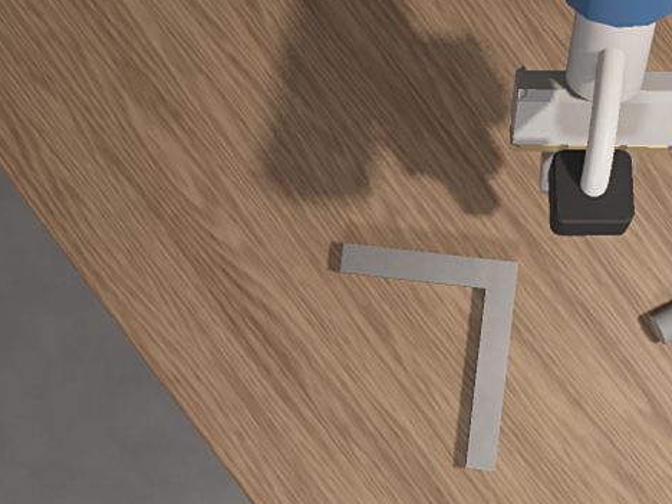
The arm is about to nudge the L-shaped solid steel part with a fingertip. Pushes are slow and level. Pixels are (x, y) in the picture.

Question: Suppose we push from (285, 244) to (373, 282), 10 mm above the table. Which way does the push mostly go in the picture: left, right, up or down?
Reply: right

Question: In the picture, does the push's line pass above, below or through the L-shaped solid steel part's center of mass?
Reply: Through it

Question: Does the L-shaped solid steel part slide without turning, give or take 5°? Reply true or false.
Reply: true
